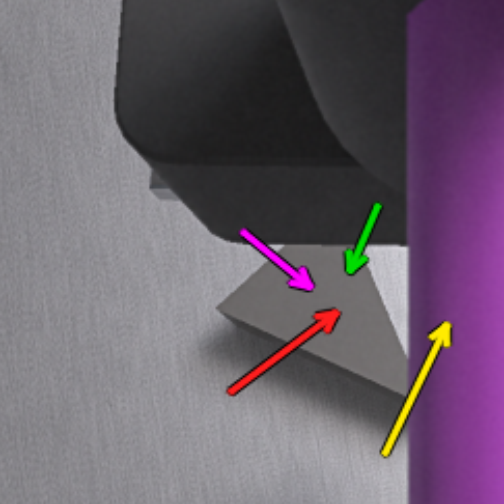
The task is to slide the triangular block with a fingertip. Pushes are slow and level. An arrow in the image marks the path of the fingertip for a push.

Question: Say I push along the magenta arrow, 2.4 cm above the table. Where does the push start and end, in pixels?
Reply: From (243, 232) to (309, 286)

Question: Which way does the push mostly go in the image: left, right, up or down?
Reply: right

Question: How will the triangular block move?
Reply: It slides along with almost no turn.
